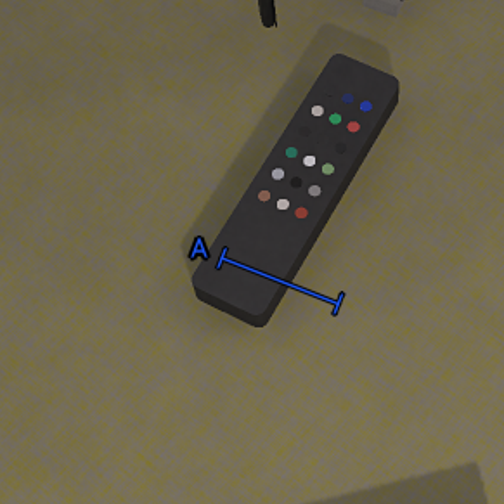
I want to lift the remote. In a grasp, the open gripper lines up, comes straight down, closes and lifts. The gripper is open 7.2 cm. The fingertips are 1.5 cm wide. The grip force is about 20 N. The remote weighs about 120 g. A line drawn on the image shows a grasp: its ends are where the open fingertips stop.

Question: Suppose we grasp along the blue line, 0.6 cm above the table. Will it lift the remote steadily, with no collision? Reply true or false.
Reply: false
